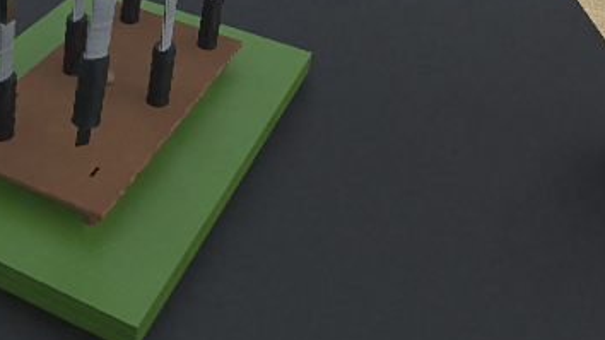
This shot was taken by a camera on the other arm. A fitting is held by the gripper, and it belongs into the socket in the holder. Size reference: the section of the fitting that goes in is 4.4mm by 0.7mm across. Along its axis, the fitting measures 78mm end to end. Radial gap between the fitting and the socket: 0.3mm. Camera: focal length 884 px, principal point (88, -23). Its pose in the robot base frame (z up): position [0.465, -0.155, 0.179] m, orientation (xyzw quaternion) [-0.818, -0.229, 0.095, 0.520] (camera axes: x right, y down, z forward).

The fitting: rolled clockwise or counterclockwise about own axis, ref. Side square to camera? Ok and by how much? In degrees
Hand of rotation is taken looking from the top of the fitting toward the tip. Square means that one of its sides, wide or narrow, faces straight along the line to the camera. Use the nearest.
Hard to tell from this view: probably between 21° counterclockwise and 63° counterclockwise. I'd look again from closer, or from another side.

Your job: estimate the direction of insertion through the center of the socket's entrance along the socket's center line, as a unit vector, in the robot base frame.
[0.00, 0.00, -1.00]

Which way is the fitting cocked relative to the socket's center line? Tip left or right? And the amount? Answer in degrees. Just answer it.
3° left

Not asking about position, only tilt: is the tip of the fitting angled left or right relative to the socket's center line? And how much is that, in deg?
3° left

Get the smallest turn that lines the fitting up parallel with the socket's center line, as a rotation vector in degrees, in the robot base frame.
[2, -2, 0]

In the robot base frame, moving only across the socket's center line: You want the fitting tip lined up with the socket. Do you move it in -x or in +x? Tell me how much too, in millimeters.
1.9 mm +x

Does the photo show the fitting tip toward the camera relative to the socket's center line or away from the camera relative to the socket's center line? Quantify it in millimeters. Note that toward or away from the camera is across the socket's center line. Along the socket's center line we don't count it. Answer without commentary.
4.8 mm toward

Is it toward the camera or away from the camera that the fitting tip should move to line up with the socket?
Away

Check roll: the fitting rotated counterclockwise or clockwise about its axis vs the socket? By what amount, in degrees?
Hard to tell from this view: probably between 38° clockwise and 3° counterclockwise. I'd look again from closer, or from another side.

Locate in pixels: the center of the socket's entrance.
(94, 172)

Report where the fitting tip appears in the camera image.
(82, 144)

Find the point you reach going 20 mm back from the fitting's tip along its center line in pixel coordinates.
(91, 83)

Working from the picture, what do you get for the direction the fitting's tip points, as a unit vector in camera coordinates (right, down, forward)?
[-0.13, 0.90, 0.42]

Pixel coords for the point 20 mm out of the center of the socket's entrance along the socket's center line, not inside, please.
(100, 114)

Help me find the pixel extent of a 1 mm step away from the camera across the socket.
2.2

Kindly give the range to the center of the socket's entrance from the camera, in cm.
26.1 cm

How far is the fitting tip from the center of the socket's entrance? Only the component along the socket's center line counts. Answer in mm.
12.7 mm

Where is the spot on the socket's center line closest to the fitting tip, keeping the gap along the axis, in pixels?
(98, 136)

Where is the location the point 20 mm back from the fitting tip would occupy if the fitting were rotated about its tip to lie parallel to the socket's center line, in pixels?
(88, 84)

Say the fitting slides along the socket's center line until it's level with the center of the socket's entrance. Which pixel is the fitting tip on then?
(78, 181)
